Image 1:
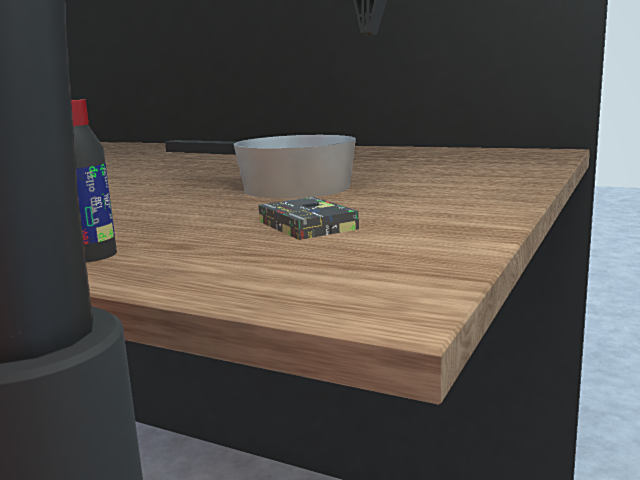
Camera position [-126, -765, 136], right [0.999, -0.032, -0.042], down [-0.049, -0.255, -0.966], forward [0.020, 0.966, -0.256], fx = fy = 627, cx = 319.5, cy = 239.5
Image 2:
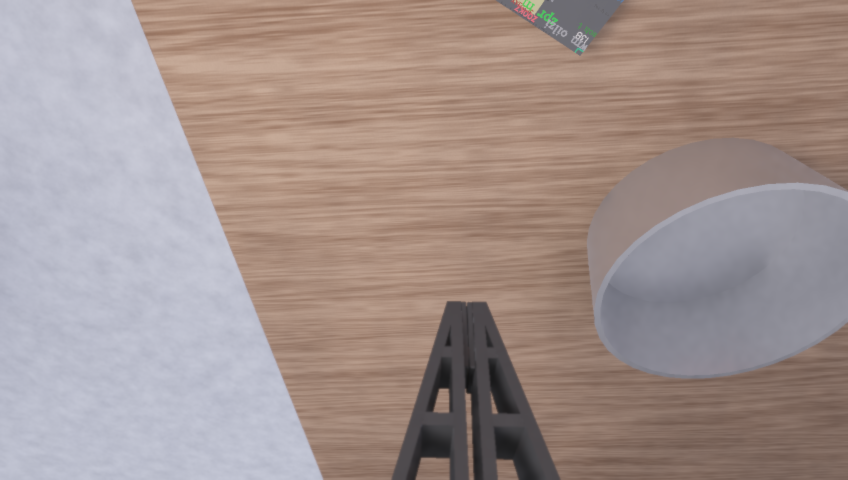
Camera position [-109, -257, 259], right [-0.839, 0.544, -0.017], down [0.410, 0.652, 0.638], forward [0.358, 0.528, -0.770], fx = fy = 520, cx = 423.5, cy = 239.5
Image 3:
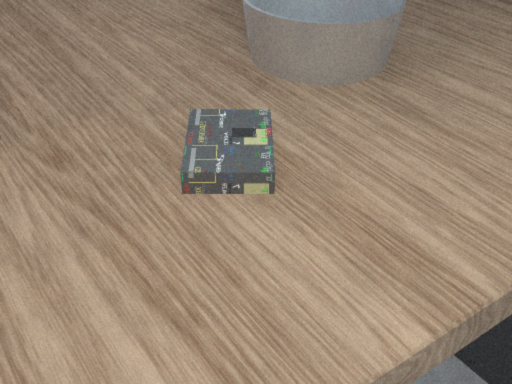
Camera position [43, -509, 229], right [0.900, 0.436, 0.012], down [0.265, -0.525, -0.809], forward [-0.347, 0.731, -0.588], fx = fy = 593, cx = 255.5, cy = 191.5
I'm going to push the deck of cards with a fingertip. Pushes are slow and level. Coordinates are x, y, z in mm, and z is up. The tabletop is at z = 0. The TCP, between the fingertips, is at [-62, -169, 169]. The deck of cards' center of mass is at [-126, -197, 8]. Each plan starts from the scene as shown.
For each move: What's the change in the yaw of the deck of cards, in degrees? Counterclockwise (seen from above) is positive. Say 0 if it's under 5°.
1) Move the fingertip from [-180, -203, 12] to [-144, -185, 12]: -23
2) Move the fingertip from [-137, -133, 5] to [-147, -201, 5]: 28
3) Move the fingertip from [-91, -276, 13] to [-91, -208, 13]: 24
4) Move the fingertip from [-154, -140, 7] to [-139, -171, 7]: 0
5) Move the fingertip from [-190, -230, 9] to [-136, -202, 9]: 0
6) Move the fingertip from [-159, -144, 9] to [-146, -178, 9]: 10
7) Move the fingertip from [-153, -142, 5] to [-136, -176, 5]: 0
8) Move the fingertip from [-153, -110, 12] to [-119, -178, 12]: -14
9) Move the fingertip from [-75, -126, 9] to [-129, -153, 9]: 16
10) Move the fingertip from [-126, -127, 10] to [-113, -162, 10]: -14
